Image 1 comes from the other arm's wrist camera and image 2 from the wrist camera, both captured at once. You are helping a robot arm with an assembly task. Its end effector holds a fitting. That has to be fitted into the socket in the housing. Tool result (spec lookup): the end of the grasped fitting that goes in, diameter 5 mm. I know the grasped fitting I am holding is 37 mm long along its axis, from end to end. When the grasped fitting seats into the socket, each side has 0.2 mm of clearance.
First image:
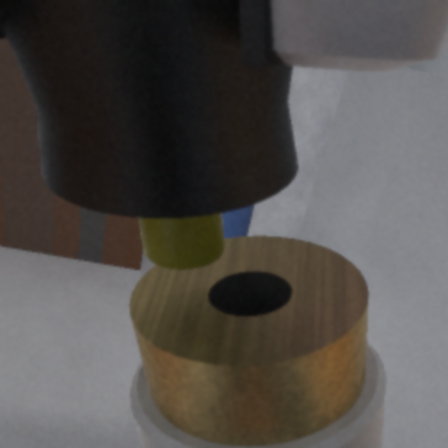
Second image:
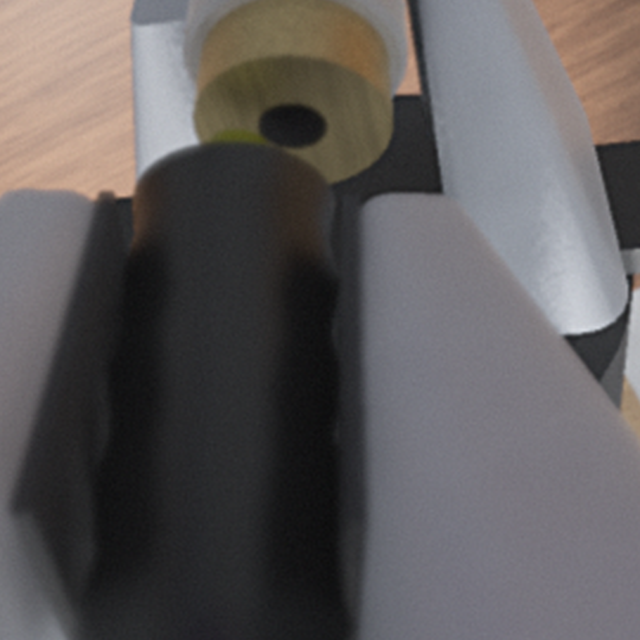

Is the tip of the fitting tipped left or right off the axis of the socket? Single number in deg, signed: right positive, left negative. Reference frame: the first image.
-3

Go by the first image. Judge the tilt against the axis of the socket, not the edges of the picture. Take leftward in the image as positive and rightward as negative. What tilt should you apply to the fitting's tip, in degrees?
-3°

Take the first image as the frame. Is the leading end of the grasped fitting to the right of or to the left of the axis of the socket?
left

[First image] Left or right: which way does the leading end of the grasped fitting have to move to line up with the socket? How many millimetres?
right, 3.7 mm

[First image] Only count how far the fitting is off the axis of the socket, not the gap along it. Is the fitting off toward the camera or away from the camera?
away from the camera

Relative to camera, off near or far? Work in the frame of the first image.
Far
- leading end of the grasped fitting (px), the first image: (185, 250)
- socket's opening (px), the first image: (250, 293)
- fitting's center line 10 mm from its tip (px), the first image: (162, 75)
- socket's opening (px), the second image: (292, 126)
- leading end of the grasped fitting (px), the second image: (237, 150)
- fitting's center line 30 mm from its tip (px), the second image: (217, 566)
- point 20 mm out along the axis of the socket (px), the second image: (282, 364)
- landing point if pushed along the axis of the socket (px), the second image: (239, 125)
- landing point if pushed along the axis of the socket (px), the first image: (191, 285)
